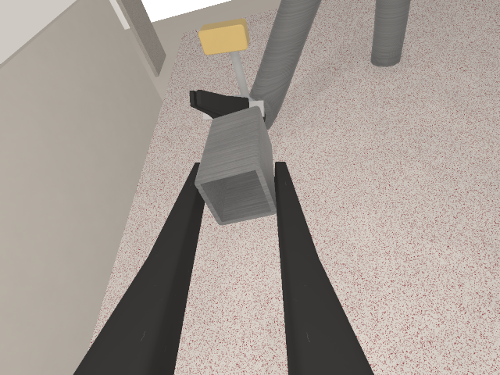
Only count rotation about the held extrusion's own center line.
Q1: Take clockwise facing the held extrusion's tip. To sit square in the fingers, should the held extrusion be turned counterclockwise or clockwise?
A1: counterclockwise
